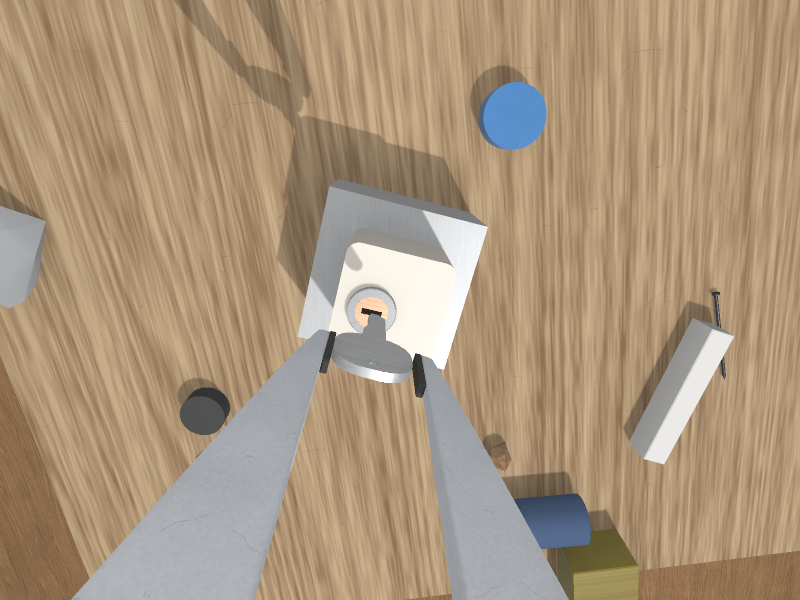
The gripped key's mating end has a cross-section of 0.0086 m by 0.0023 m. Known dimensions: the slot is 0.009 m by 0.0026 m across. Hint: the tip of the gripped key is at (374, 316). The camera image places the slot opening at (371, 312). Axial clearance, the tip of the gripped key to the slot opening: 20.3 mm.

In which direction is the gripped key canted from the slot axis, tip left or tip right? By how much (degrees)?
0.0°
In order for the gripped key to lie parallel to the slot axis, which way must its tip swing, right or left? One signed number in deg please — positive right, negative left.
0.0
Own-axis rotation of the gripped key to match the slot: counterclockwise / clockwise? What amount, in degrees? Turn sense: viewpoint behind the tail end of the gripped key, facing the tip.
2.1° counterclockwise
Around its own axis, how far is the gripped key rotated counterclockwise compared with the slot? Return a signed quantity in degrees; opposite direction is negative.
-2.1
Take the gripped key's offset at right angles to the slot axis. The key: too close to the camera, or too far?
Too close
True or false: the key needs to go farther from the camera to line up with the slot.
True
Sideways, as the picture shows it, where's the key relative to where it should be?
Too far right
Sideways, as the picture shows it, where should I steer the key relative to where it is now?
Further left
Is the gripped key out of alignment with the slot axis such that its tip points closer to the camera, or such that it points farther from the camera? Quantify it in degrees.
0.0°
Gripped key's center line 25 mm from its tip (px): (373, 340)
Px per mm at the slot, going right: 2.3
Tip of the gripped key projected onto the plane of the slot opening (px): (375, 301)
